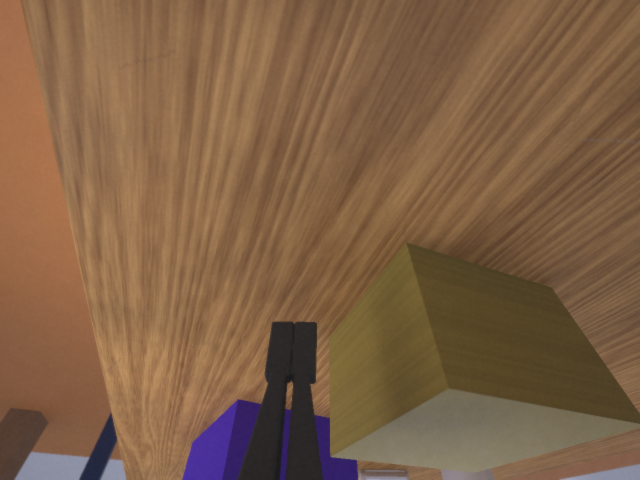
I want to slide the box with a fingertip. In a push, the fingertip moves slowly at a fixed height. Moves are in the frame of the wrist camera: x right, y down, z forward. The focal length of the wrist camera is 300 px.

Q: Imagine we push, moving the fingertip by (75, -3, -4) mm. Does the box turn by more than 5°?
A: Yes
